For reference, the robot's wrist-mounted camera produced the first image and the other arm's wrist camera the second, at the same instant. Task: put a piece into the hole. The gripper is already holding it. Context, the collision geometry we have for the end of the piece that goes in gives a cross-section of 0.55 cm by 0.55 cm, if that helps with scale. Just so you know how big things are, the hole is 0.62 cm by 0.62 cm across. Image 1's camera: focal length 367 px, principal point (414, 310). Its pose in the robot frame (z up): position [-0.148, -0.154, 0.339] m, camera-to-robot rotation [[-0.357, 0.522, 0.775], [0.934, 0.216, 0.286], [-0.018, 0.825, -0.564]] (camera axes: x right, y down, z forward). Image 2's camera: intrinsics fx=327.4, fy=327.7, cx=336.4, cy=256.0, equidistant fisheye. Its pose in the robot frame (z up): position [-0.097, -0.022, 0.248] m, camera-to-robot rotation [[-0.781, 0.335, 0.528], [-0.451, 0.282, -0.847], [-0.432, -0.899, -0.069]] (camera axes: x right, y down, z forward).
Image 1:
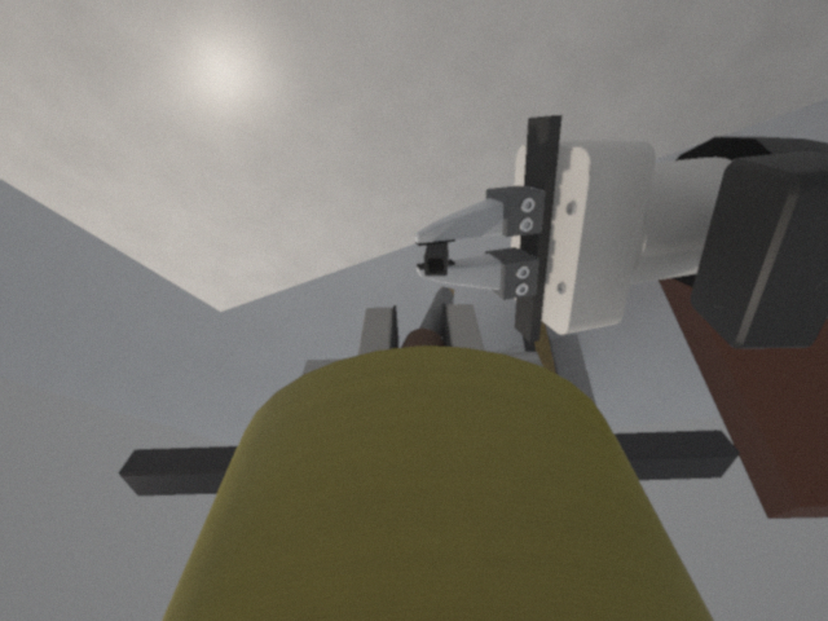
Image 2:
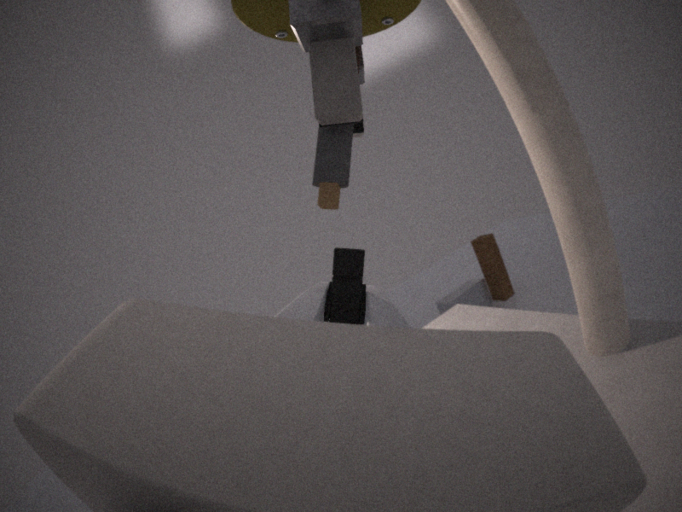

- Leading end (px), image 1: (446, 293)
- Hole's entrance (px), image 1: (435, 265)
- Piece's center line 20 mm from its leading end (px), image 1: (436, 317)
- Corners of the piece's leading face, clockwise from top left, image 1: (440, 285), (455, 288), (453, 301), (438, 299)
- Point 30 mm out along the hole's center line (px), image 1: (430, 296)
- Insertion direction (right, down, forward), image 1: [0.11, -0.44, 0.89]
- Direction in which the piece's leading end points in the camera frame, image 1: [0.24, -0.43, 0.87]
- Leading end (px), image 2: (328, 207)
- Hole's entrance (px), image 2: (349, 249)
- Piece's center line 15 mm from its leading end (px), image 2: (332, 159)
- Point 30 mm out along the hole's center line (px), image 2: (356, 152)
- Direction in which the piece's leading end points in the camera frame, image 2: [-0.09, 0.99, -0.08]
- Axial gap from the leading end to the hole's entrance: 11.9 mm
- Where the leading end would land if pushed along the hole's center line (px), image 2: (325, 247)
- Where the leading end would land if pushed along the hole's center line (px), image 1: (447, 281)

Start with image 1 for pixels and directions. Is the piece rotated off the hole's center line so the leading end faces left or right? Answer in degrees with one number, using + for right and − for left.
8

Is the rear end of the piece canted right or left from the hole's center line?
Left

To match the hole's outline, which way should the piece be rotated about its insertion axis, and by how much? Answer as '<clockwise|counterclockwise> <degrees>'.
counterclockwise 9

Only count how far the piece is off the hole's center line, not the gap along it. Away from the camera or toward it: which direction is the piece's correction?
Toward the camera.

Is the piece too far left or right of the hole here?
right

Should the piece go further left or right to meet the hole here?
left

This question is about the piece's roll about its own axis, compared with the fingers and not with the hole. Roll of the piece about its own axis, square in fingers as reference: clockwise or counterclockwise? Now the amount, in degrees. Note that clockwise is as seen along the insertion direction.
Clockwise, 8°
